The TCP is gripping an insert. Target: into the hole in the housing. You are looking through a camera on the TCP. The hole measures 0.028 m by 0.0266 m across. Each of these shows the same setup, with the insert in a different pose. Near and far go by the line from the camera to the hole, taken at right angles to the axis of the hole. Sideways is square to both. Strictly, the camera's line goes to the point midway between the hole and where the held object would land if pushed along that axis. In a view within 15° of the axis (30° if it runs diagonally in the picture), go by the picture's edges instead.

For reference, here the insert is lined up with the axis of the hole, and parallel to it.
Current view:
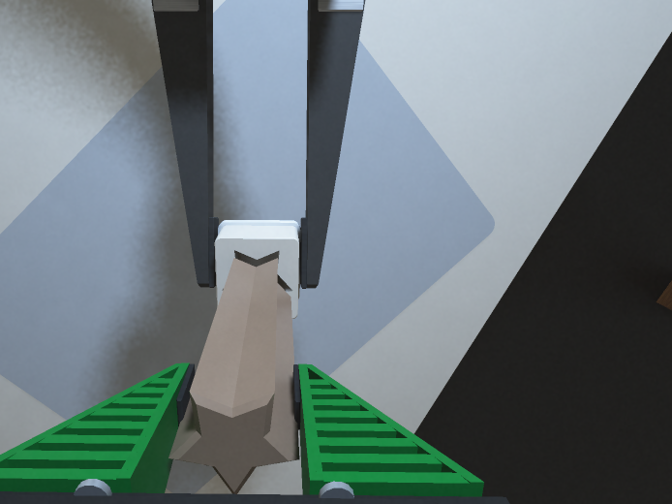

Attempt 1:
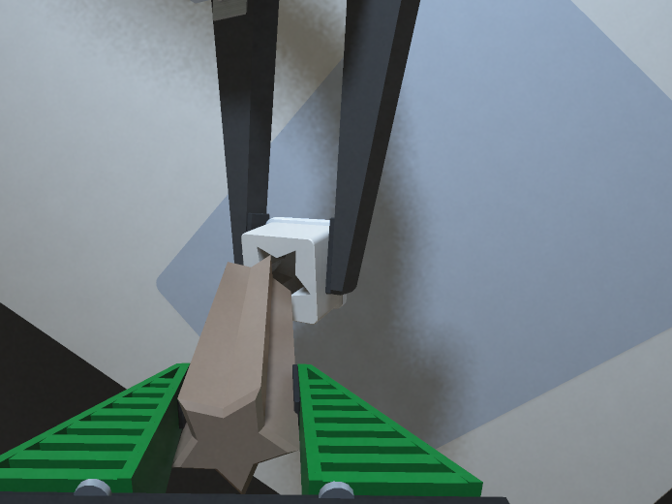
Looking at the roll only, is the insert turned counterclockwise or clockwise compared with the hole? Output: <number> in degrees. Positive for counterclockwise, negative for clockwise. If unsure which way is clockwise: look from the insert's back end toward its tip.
6
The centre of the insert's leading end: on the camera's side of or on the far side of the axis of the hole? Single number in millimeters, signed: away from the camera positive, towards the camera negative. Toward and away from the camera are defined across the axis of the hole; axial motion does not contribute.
5.2
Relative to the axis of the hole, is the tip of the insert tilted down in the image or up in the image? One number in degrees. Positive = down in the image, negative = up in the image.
-16
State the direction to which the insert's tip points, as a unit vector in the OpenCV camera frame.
[0.01, -0.30, 0.95]

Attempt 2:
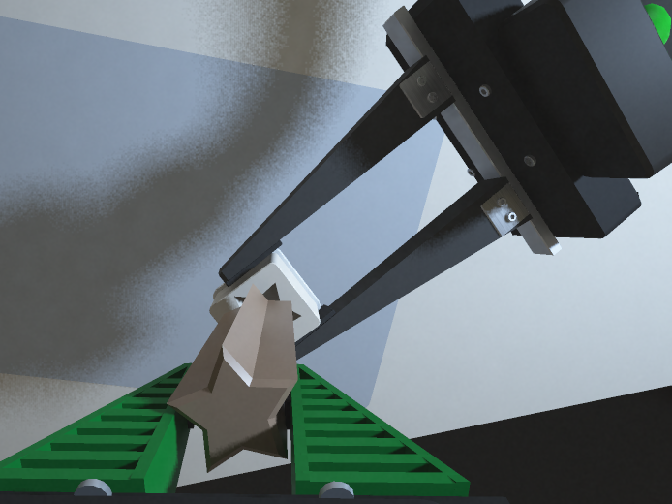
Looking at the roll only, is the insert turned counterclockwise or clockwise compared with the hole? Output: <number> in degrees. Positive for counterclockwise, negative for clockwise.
28
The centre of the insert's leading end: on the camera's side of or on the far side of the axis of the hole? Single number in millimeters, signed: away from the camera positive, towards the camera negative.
-1.8
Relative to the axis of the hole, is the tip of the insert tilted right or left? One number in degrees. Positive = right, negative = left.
1
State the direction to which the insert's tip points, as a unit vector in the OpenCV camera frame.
[0.02, -0.09, 1.00]

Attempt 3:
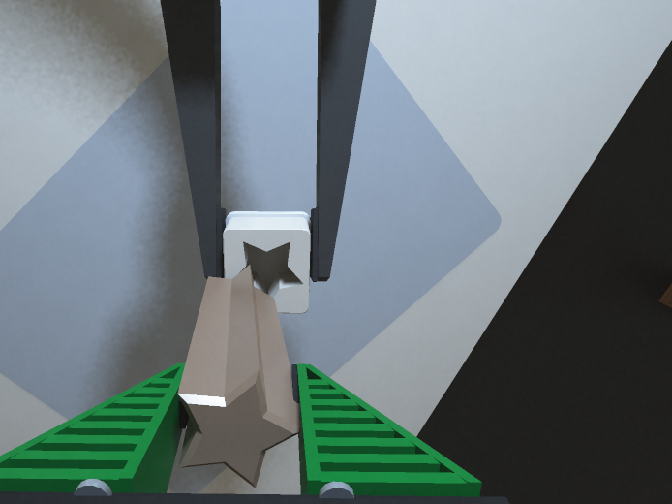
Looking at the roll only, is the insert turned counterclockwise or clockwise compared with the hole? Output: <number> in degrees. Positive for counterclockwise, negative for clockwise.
16
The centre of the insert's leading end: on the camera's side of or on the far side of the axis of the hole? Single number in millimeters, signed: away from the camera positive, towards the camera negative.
11.1
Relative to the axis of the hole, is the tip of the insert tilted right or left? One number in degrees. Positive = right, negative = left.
-4
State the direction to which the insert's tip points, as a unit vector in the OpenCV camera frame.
[-0.08, -0.22, 0.97]

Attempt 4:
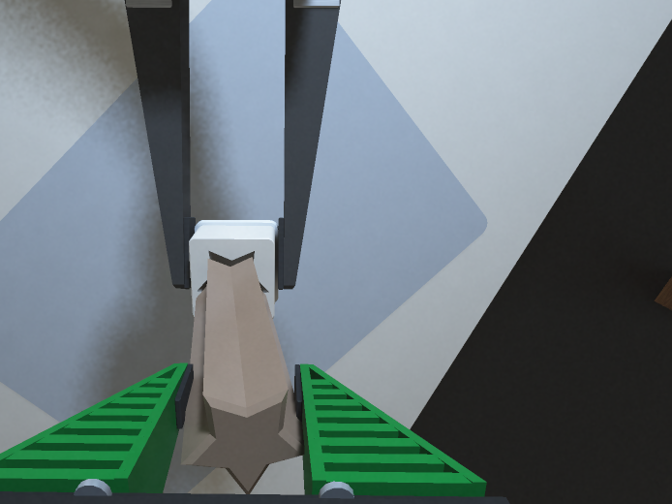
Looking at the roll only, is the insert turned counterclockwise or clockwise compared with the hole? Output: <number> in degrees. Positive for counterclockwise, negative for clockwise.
0
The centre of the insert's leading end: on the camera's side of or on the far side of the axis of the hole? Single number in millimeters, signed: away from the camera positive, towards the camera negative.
0.4
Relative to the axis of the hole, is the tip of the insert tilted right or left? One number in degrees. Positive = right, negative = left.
-8
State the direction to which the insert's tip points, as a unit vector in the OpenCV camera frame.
[-0.13, -0.30, 0.95]

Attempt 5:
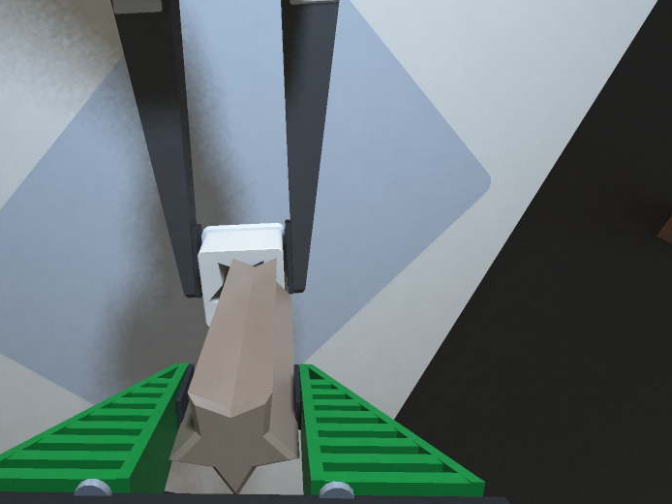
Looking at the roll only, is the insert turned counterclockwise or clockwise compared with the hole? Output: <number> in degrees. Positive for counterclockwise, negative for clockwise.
-1
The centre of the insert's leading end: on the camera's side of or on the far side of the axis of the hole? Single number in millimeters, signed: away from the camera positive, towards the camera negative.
-4.6
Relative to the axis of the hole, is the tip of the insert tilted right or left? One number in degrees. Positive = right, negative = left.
2
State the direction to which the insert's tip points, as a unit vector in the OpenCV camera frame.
[0.01, -0.30, 0.95]
